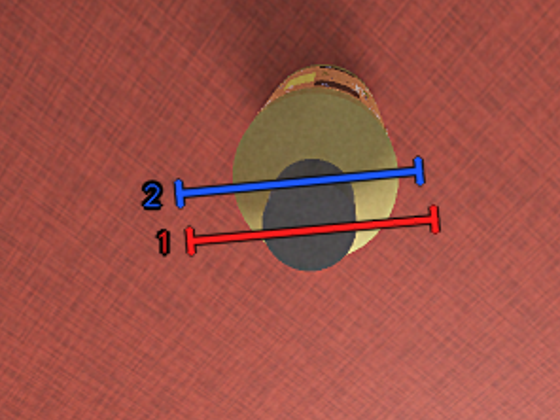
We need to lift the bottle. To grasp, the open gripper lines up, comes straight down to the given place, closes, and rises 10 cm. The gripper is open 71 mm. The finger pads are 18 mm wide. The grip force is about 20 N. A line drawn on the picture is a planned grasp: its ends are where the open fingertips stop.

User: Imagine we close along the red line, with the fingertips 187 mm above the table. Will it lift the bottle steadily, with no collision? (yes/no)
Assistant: no
